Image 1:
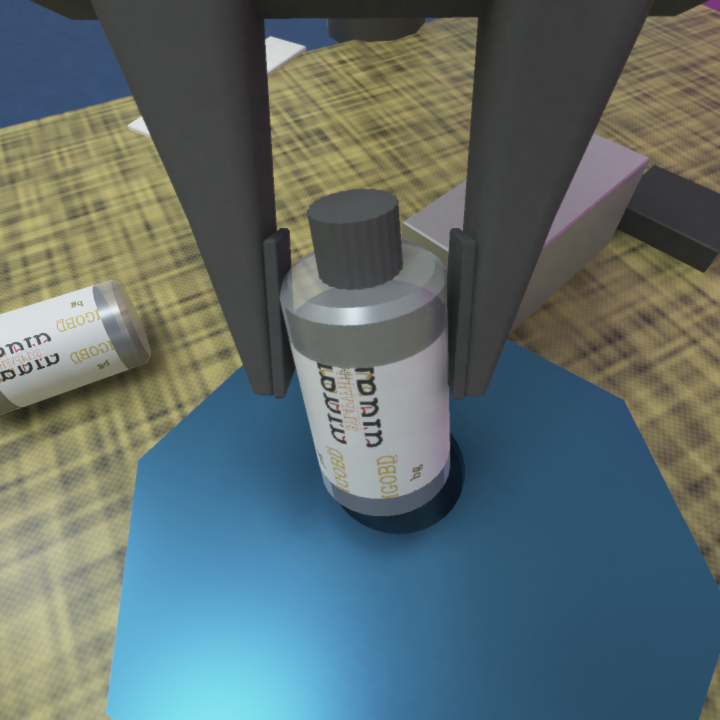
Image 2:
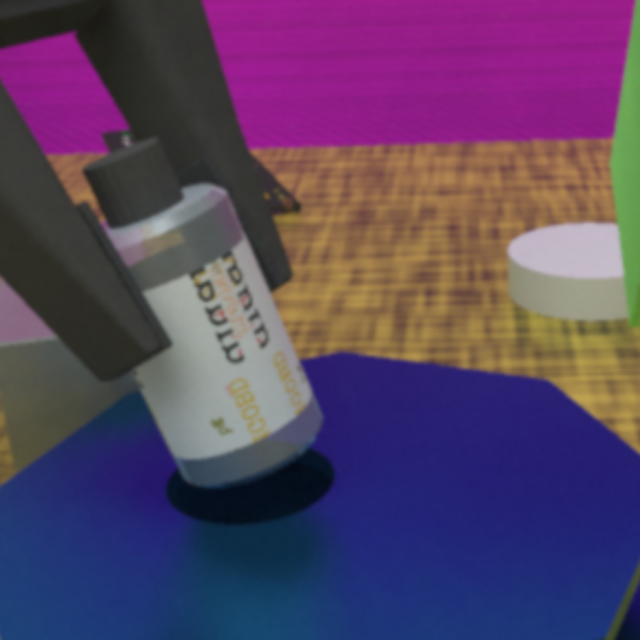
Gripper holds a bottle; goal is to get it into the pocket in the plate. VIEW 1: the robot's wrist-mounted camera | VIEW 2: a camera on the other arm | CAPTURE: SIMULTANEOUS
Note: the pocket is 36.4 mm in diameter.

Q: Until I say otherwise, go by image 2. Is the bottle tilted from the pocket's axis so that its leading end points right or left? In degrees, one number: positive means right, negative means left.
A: +16.8

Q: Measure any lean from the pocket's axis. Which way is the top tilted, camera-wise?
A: Away from the camera.

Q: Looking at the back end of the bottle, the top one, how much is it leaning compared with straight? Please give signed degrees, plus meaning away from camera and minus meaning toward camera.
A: +6.3°

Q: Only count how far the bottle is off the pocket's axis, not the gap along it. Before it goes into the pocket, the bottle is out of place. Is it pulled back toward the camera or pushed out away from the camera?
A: Pulled back

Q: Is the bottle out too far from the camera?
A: No
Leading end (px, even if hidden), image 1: x=385, y=467
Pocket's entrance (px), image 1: x=396, y=465
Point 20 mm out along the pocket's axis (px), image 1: x=399, y=429
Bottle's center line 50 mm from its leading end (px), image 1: x=363, y=289
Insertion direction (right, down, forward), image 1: [0.01, 0.59, 0.81]
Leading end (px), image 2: x=256, y=452
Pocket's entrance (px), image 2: x=250, y=480
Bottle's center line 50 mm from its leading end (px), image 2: x=156, y=233
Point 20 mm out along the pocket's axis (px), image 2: x=241, y=397
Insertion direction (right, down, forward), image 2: [0.04, 0.89, 0.45]
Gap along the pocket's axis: 9.5 mm
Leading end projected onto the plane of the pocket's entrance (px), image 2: x=260, y=492
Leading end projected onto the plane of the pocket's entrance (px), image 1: x=384, y=482

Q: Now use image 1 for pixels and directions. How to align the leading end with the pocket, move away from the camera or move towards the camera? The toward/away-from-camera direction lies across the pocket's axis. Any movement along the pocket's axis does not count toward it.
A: Away

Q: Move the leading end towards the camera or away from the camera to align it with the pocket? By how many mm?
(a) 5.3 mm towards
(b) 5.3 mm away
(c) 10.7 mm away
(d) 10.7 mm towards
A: b
